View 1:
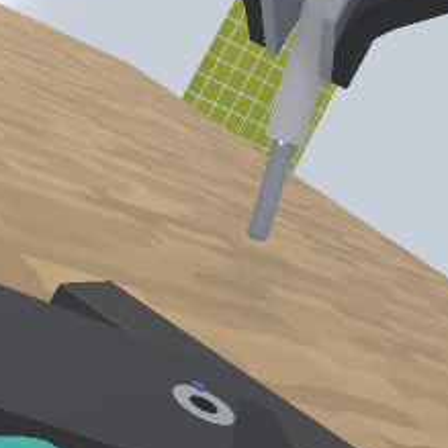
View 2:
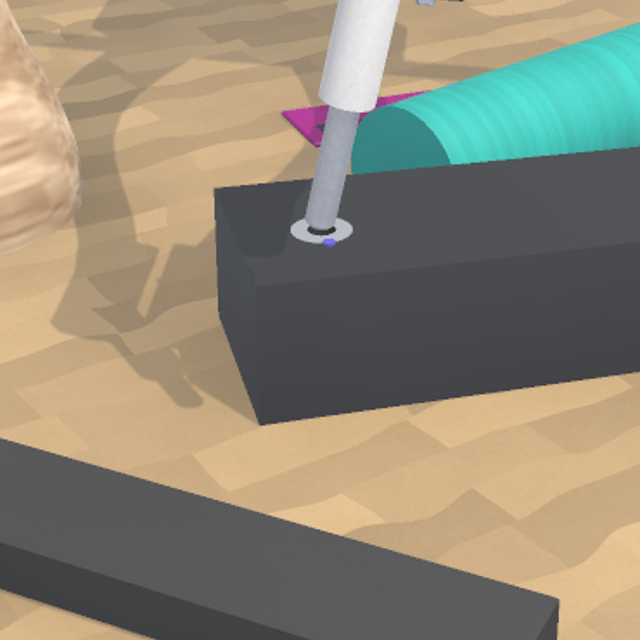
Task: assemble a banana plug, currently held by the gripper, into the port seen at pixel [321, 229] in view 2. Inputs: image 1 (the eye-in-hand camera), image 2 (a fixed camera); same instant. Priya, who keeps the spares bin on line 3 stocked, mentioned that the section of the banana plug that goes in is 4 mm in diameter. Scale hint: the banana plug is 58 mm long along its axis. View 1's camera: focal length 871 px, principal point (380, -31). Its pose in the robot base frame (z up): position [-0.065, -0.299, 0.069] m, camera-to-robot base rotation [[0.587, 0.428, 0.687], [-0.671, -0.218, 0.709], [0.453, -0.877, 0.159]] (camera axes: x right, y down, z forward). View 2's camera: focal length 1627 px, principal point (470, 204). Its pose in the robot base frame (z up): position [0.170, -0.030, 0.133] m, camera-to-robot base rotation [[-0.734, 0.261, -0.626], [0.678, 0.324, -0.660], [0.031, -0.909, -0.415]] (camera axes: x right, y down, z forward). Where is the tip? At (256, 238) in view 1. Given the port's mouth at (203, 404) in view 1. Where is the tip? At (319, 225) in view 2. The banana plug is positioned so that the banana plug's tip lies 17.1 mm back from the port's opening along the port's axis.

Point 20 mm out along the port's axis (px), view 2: (320, 109)
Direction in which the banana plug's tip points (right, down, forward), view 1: [-0.26, 0.95, -0.14]
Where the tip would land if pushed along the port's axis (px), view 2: (319, 339)
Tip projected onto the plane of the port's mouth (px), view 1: (211, 327)
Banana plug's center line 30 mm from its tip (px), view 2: (366, 11)
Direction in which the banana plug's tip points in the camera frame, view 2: [-0.23, 0.89, 0.40]
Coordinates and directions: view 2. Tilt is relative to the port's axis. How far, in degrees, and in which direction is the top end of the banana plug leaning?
12° to the right
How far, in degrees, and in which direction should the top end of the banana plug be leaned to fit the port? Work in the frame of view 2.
12° to the left
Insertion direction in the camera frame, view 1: [-0.45, 0.88, -0.16]
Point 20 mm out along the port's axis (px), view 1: (271, 270)
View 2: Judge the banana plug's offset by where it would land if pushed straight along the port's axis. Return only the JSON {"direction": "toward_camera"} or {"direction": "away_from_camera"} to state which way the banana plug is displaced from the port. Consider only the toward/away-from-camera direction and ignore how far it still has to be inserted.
{"direction": "toward_camera"}
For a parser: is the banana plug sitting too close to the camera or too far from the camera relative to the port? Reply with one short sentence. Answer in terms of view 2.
It is too close to the camera.
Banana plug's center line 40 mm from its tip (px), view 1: (317, 25)
